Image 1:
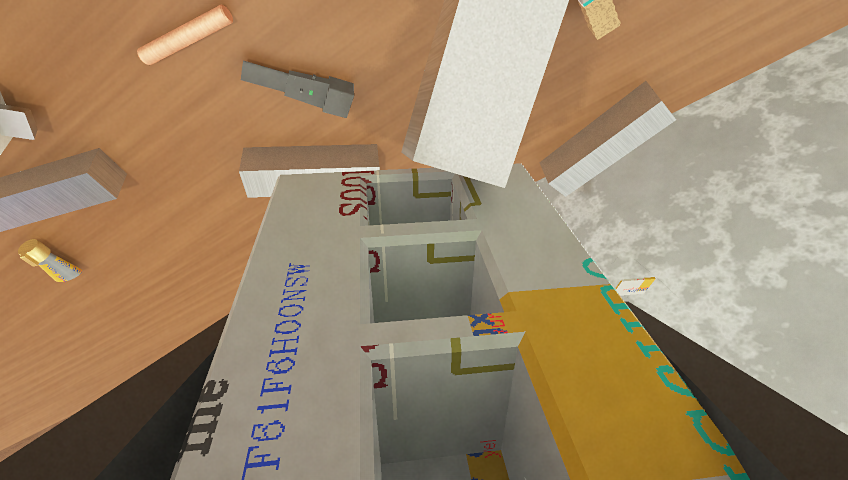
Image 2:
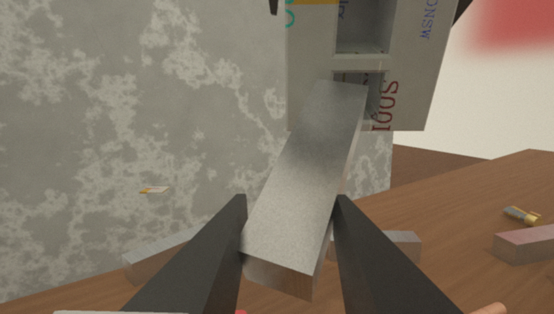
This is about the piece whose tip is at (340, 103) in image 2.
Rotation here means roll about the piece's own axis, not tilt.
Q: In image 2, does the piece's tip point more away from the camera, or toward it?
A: away

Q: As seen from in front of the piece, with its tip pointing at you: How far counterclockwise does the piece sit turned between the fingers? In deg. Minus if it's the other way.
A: -3
